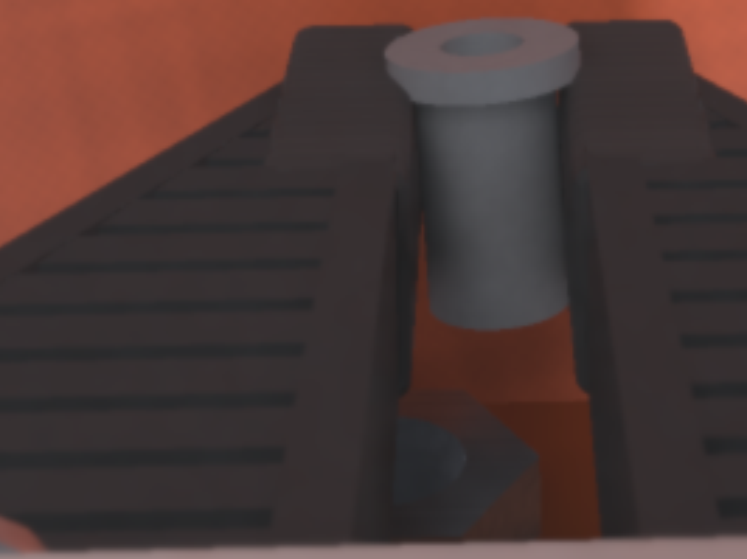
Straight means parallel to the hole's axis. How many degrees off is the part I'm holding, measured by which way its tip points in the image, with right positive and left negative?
3°

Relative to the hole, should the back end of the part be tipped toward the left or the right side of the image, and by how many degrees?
Toward the right side, 3 degrees

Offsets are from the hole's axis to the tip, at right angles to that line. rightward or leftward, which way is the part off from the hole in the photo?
rightward

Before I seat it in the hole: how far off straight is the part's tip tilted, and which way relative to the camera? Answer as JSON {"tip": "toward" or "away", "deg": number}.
{"tip": "toward", "deg": 5}

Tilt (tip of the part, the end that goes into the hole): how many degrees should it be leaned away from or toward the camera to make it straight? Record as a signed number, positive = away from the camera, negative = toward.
5°

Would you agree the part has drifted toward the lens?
No
